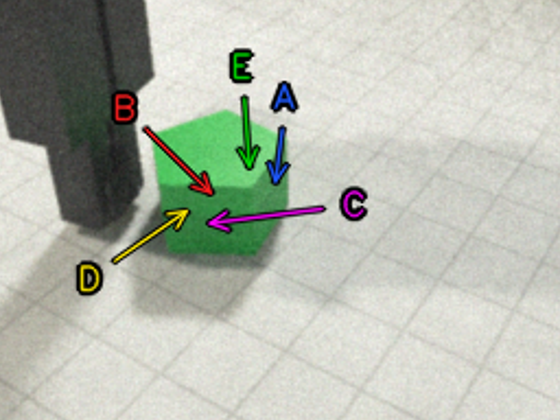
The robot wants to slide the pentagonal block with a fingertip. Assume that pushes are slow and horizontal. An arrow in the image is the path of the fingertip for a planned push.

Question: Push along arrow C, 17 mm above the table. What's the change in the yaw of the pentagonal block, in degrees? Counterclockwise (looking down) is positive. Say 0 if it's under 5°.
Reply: -35
